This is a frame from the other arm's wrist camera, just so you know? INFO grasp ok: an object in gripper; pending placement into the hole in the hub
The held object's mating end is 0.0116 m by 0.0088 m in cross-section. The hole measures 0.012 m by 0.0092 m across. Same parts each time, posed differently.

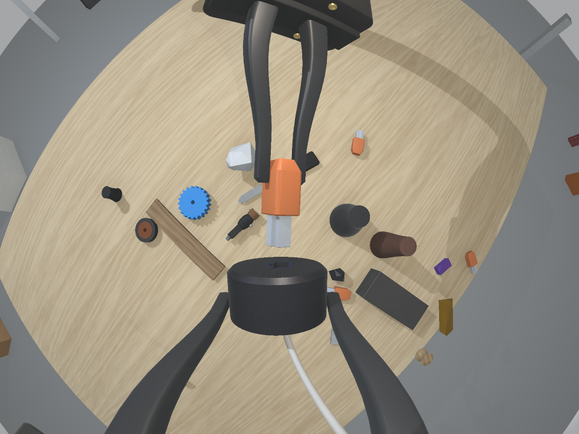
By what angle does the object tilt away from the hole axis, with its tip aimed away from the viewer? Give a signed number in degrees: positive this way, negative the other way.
1
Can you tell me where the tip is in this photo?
(278, 245)
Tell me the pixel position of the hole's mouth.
(281, 264)
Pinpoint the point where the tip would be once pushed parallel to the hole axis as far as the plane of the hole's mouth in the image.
(279, 262)

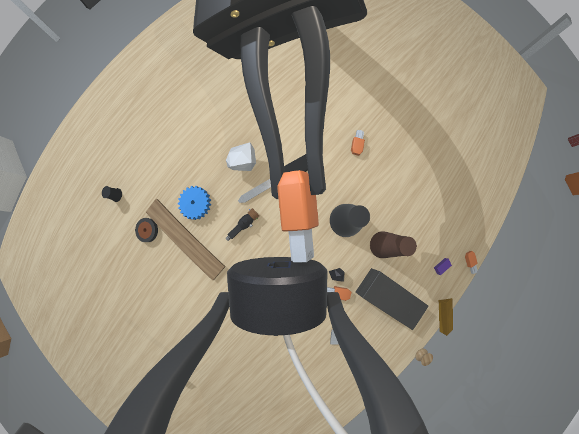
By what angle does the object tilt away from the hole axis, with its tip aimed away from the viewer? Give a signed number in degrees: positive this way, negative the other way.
0
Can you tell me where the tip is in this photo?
(304, 259)
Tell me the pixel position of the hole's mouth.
(281, 264)
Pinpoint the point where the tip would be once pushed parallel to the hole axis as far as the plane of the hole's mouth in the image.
(304, 264)

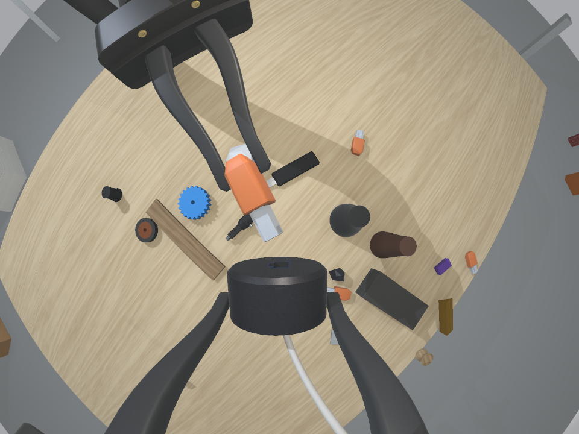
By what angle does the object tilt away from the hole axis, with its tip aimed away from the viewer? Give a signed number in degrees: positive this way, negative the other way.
-4
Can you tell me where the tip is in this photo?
(275, 236)
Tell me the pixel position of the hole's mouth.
(281, 264)
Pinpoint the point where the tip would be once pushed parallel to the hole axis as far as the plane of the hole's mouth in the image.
(275, 265)

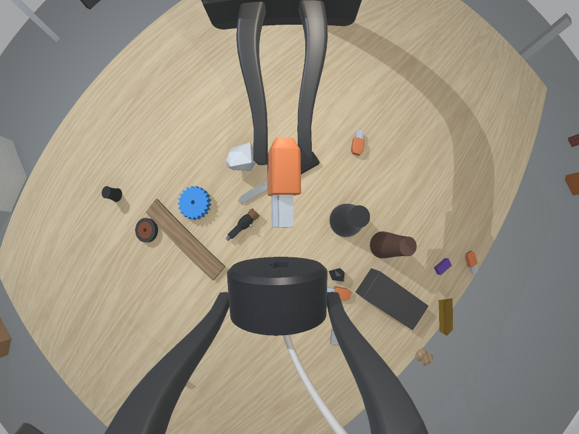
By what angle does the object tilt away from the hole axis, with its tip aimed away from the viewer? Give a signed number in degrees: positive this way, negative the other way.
0
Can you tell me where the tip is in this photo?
(283, 226)
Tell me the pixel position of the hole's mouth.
(281, 264)
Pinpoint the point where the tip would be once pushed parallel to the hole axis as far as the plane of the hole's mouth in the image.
(284, 264)

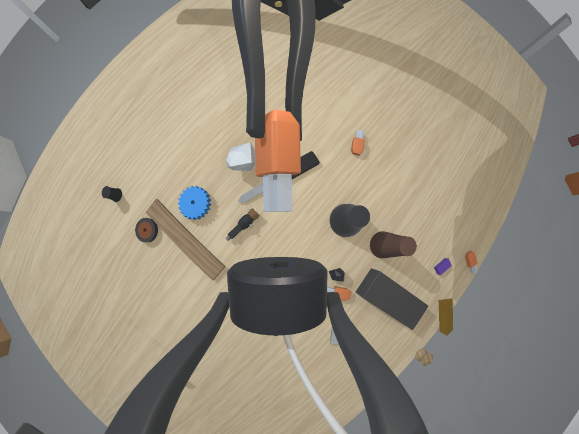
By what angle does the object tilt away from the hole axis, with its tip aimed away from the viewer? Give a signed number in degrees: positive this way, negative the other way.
2
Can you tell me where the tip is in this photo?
(278, 211)
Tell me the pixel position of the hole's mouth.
(281, 264)
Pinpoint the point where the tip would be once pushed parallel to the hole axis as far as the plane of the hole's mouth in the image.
(279, 271)
